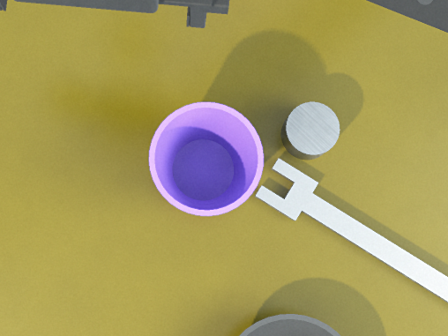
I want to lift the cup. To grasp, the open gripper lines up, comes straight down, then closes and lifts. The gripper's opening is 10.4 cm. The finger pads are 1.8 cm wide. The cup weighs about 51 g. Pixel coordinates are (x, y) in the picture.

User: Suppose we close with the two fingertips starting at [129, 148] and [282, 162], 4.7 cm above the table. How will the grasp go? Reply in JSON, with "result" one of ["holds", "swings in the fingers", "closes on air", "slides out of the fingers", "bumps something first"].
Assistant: {"result": "holds"}
